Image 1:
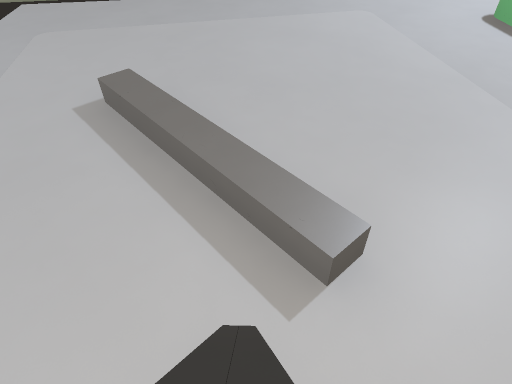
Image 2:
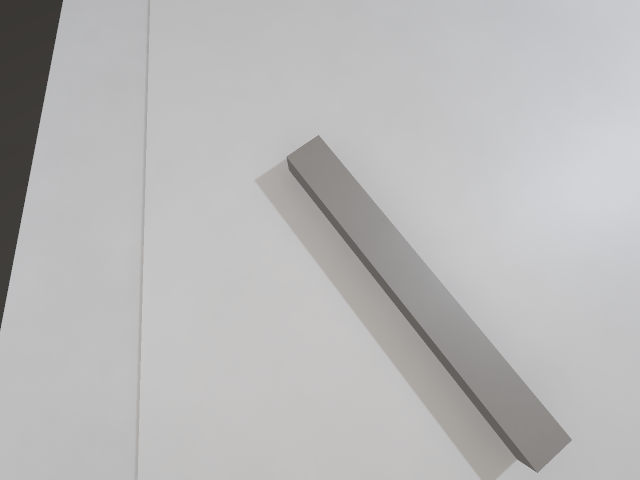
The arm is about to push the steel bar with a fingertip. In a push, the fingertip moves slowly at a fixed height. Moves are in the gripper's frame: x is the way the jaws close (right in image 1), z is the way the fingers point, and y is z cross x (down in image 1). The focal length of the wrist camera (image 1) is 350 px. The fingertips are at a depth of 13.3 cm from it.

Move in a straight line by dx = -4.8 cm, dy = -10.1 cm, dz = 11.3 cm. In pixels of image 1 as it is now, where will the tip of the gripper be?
[186, 120]

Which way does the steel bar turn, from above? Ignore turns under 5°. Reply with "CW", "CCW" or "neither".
neither

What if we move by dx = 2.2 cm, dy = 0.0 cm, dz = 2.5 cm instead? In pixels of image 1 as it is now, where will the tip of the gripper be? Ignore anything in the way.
[292, 308]
